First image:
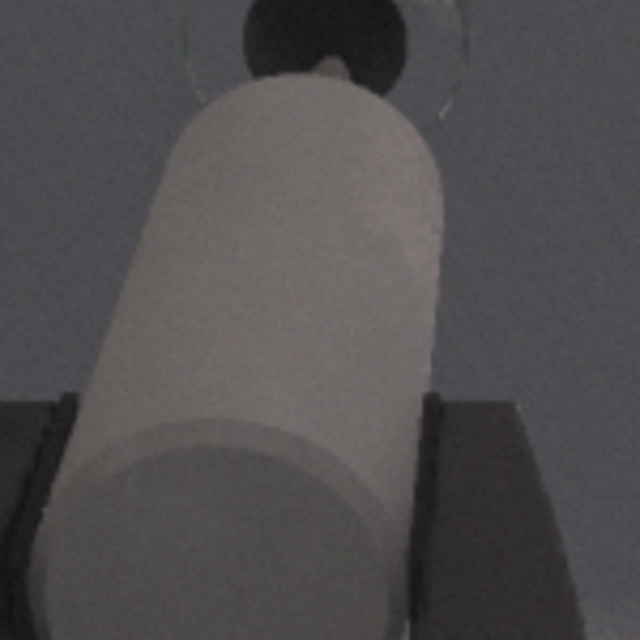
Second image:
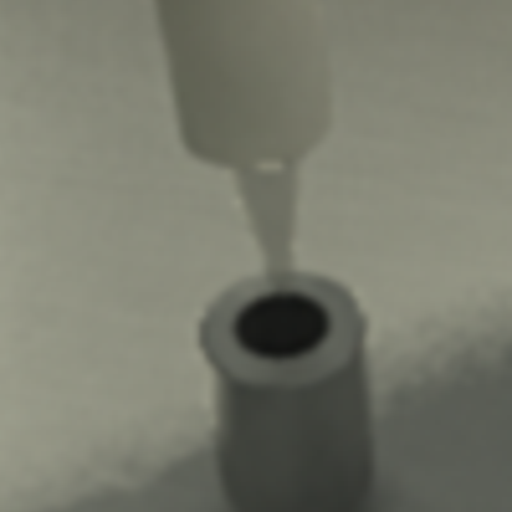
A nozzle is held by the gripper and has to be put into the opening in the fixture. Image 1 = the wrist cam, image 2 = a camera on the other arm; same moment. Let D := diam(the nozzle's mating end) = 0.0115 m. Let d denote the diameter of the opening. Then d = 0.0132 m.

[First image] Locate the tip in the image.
[331, 70]

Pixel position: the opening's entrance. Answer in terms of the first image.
[325, 42]

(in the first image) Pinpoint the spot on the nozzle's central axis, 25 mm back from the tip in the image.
[305, 192]

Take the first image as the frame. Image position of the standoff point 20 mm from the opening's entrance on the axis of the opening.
[303, 152]

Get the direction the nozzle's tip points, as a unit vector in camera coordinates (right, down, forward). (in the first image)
[-0.01, -0.28, 0.96]

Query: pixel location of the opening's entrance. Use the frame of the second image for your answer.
[281, 325]

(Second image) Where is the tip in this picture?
[283, 291]

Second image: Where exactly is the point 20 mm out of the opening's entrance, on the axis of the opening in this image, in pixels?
[270, 214]

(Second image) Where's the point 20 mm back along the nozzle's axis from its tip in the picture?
[265, 172]

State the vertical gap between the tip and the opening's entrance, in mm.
6

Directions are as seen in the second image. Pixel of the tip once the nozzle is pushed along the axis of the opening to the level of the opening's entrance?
[286, 321]

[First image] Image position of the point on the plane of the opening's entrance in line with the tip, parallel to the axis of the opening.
[337, 42]

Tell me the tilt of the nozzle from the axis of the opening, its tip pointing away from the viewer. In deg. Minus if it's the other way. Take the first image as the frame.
+4

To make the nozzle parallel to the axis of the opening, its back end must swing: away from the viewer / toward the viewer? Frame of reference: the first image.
away

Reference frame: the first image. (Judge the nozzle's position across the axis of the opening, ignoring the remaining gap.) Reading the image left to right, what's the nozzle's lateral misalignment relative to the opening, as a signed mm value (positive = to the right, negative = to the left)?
+1 mm

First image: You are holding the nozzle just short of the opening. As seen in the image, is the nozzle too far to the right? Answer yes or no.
Yes

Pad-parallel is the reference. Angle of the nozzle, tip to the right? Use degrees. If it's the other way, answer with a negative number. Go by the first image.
-1

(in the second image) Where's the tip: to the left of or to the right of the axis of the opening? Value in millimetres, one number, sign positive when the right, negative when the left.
+1
